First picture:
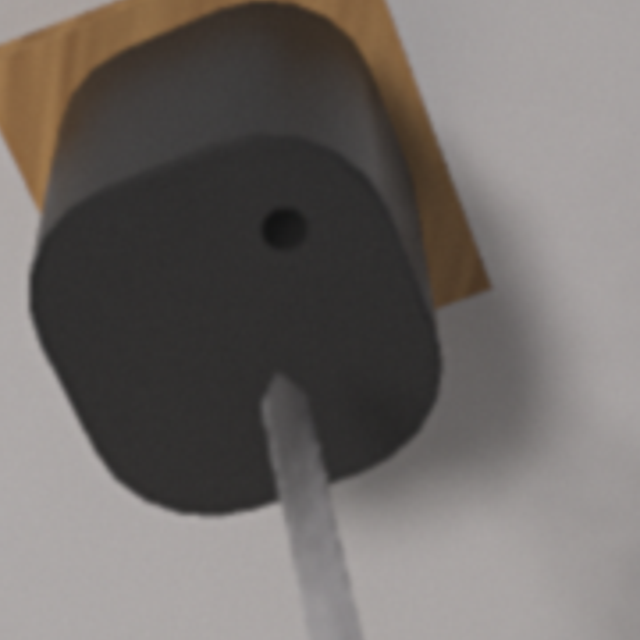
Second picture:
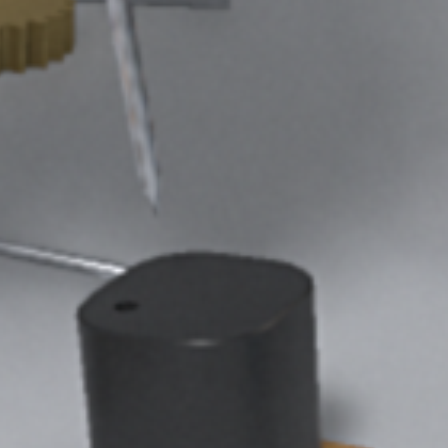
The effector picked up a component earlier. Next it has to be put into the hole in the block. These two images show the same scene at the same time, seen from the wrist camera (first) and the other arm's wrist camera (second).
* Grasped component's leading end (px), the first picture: (278, 375)
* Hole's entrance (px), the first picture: (284, 229)
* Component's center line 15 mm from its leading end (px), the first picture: (303, 489)
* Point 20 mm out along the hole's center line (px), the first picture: (288, 373)
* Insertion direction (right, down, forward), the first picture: [0.08, -0.59, 0.81]
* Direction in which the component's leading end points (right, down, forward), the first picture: [0.00, -0.55, 0.84]
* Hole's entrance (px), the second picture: (126, 306)
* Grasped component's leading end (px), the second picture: (157, 215)
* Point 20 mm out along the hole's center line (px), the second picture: (111, 147)
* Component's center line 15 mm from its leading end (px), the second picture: (135, 93)
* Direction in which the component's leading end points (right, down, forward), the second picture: [0.15, 0.92, 0.36]
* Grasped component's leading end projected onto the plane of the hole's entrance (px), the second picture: (163, 294)
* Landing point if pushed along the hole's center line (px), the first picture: (277, 303)

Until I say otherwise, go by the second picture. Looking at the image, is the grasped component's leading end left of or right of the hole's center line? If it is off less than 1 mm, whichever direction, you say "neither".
Right

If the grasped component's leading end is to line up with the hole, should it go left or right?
Left

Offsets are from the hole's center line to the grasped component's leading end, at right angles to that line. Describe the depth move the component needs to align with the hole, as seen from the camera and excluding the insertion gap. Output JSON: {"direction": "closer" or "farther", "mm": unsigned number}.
{"direction": "closer", "mm": 3}

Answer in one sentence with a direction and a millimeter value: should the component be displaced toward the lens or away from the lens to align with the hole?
It should be displaced 3 mm toward the lens.

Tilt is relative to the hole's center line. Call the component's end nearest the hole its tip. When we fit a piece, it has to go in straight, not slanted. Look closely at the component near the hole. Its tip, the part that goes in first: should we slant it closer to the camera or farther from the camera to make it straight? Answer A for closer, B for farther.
B

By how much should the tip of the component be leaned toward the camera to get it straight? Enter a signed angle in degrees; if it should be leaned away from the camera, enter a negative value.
-2°

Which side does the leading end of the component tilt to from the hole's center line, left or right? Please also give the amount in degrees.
5° right

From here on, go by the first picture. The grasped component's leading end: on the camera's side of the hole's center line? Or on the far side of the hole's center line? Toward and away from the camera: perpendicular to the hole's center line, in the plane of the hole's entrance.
Far side
